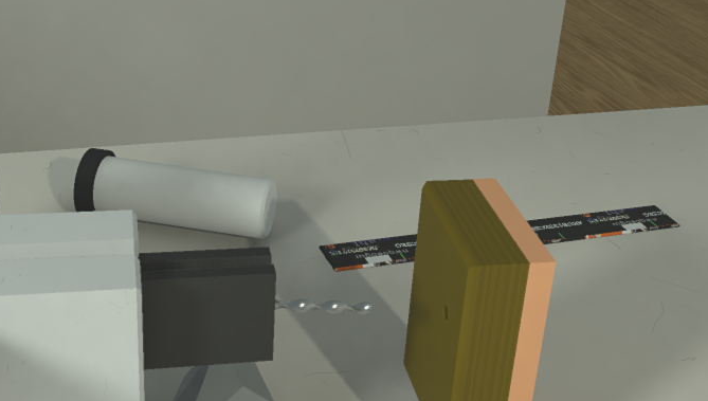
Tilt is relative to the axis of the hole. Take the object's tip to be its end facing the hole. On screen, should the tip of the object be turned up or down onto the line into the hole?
up
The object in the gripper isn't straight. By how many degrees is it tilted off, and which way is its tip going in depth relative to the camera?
5.9°, tip away from the camera
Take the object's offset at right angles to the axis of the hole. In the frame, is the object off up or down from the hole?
up
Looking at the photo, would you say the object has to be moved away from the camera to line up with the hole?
Yes
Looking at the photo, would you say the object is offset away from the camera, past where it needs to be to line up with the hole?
No
